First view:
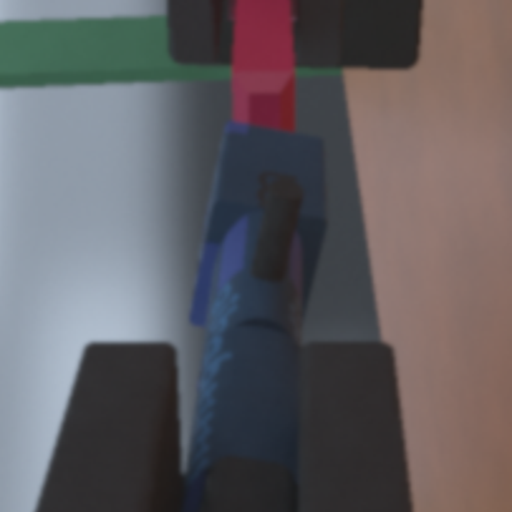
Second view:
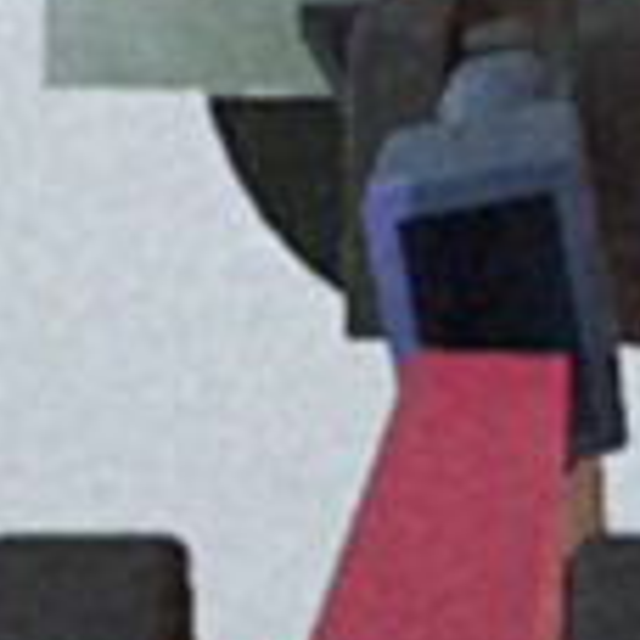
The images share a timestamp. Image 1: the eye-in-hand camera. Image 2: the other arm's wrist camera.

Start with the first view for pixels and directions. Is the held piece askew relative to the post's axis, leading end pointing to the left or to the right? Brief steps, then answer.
Leading end at (263, 184)
30 mm back along its center line: (249, 374)
If it were straight, that would be at (264, 374)
The difference has a component of 14.5 px to the left
At about 10.85 px/mm, that's 14.5 / 10.85 = 1.3 mm
Its back end leans asin(1.3 / 30) = 2° that way, so its leading end points to the right
Answer: right

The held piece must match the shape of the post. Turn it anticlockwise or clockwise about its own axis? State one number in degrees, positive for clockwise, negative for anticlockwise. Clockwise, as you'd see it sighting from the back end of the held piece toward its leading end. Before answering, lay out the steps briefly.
Across its leading end, its midline runs from (214, 175) to (312, 193)
Matched to the post, that would run from (213, 184) to (313, 184)
So it's rolled about 12° clockwise
Answer: -12

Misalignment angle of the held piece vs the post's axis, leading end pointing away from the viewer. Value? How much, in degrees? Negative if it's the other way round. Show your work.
If it were straight, the held piece would be seen about 34° from end-on
It's seen about 34° from end-on
Its back end leans 34 - 34 = 0°
Answer: 0

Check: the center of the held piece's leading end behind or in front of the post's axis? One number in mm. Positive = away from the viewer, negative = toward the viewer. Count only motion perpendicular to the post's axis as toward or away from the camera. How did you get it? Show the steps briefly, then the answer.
Leading end at (263, 184), post at (264, 120)
Gap along the axis ≈ 6.4 mm
Pushed straight on, it lands at (263, 155)
Its miss has a component of 34.6 px away from the viewer
Scale that way ≈ 6.85 px/mm
Offset = 34.6 / 6.85 = 5.1 mm
Answer: 5.1

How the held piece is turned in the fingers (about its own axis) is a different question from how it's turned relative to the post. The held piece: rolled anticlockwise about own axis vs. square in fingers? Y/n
no
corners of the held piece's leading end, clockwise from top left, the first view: (226, 118), (325, 136), (298, 247), (203, 230)
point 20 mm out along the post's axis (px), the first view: (264, 217)
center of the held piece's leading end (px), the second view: (496, 323)
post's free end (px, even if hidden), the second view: (488, 462)
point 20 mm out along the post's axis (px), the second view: (512, 342)
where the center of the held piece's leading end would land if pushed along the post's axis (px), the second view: (487, 360)
